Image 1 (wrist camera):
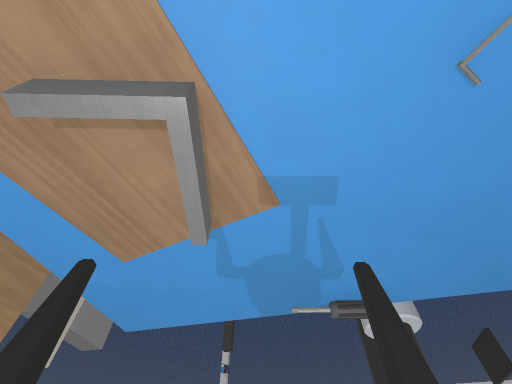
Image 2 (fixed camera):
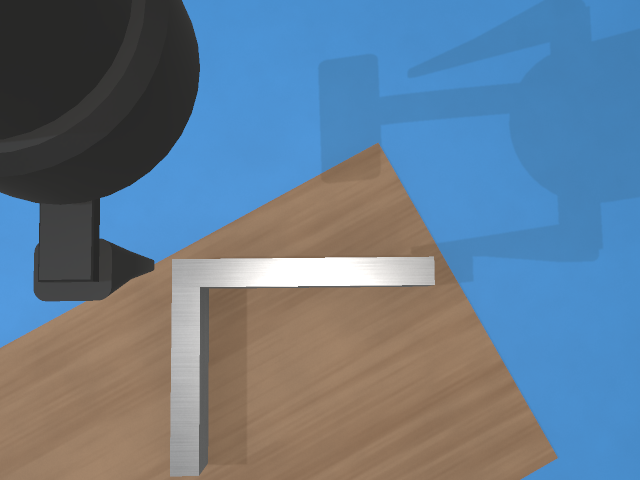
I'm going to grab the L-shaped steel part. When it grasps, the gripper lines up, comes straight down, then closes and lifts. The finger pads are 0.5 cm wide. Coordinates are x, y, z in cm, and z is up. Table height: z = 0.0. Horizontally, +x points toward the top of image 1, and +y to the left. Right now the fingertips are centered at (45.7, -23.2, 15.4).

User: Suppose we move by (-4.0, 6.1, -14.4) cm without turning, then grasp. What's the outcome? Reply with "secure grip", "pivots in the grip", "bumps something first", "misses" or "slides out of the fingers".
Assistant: secure grip
